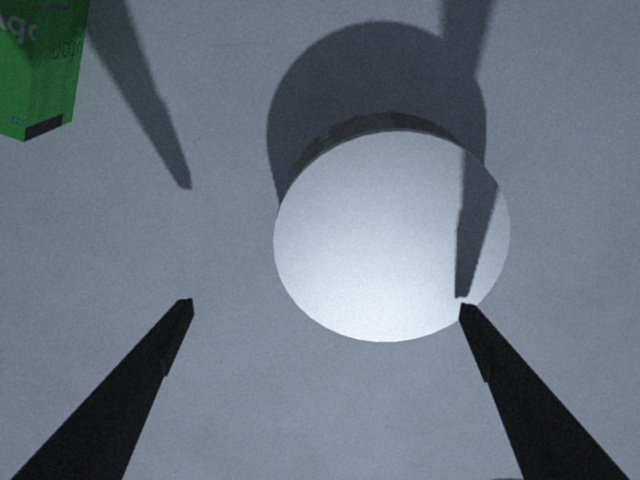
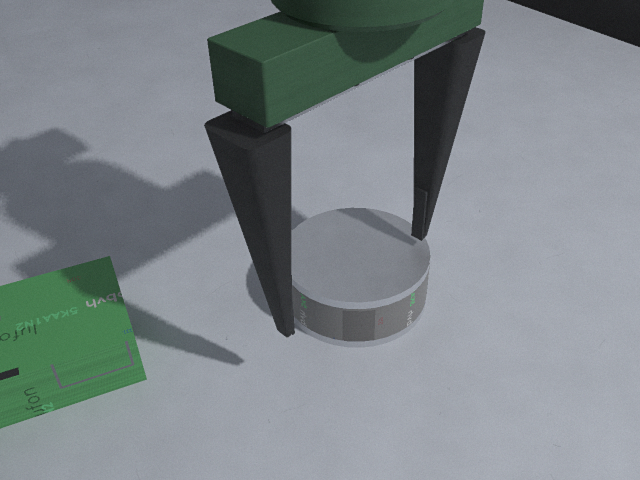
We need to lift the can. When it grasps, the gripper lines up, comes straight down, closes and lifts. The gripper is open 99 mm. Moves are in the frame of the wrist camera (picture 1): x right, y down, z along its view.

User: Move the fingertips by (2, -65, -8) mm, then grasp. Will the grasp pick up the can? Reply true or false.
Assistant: false

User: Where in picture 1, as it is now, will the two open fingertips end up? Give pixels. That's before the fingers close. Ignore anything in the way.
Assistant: (194, 127) and (473, 130)

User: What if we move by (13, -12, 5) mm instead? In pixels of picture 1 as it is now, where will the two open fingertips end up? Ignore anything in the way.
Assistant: (230, 273) and (489, 277)

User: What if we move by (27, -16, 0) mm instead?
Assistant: (265, 263) and (531, 268)
